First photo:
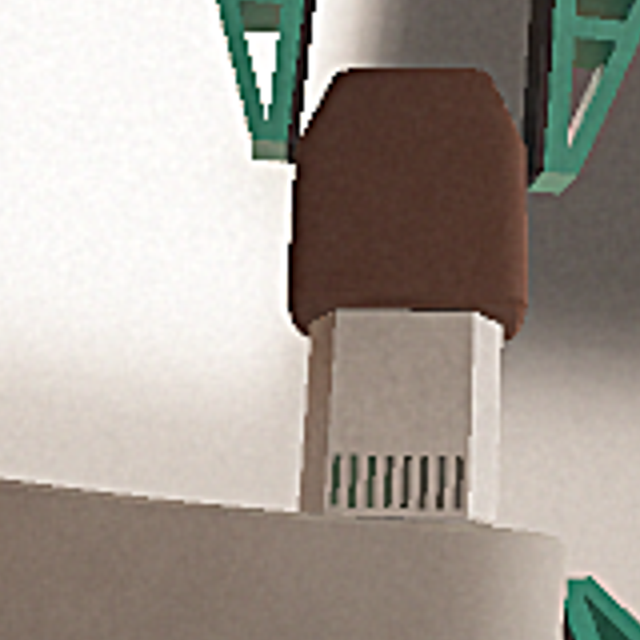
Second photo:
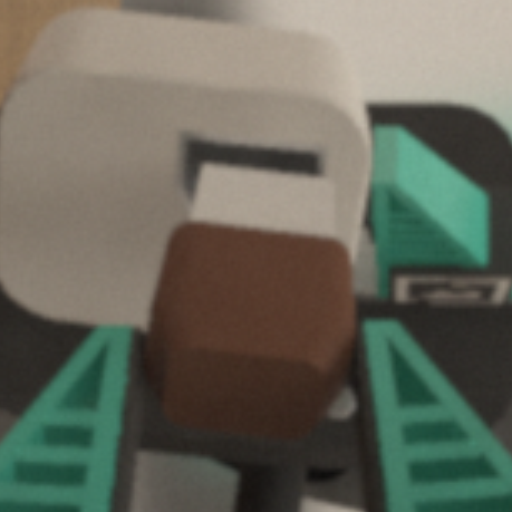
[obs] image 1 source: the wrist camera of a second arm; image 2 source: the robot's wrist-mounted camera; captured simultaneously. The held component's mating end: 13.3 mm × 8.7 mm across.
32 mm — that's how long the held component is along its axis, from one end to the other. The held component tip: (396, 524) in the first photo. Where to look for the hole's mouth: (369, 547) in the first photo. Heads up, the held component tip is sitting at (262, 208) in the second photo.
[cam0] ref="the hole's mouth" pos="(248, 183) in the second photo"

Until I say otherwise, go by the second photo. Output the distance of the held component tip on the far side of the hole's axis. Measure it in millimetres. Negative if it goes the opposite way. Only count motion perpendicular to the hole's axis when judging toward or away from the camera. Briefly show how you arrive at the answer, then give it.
The second photo: leading end at (262, 208), hole at (248, 183)
The first photo: leading end at (396, 524), hole at (369, 547)
Let g be the gap along the axis, d the offset away from the second photo's camera, and s the offset to the right in the second photo
s ≈ 1.6 mm
In the second photo it looks 2.5 mm out along the axis: 0.47 g + 0.88 d - 0.01 s = 2.5
In the first photo it looks 1.7 mm out along the axis: 1.0 g + 0.08 d = 1.7
Solving: g = 1.5 mm, d = 2.0 mm
=> +2.0
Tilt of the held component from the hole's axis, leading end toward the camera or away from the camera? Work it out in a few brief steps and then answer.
If it were straight, the held component would be seen about 29° from end-on
It's seen about 27° from end-on
Its tail end leans 29 - 27 = 2° toward the camera, so its leading end points away from the camera
=> Away
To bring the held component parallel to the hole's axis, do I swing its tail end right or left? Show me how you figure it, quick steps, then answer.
Leading end at (262, 208)
30 mm back along its center line: (244, 377)
If it were straight, that would be at (259, 387)
The difference has a component of 15.0 px left
At about 12.76 px/mm, that's 15.0 / 12.76 = 1.2 mm
Its tail end leans asin(1.2 / 30) = 2° that way, so its leading end points right
=> Right
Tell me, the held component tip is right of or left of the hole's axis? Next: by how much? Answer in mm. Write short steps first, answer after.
Leading end at (262, 208), hole at (248, 183)
Gap along the axis ≈ 1.5 mm
Pushed straight in, it lands at (263, 201)
Its miss has a component of 15.3 px right
Scale that way ≈ 9.68 px/mm
Offset = 15.3 / 9.68 = 1.6 mm
=> 1.6 mm right
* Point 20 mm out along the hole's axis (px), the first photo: (394, 271)
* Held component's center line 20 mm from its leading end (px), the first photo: (408, 246)
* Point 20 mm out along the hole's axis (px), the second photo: (243, 288)
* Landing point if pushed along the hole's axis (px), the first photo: (394, 546)
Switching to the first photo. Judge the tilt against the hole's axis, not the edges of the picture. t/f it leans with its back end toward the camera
false
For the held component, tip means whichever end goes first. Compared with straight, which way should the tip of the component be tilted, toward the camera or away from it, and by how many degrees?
Away from the camera, 2°
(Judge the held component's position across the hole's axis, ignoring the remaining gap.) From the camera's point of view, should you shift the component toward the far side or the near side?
The far side
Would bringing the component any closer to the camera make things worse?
Yes
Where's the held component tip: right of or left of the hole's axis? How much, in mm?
1.7 mm right
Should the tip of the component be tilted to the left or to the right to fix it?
The tip should be tilted to the left.
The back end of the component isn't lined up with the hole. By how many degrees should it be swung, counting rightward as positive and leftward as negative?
+2°
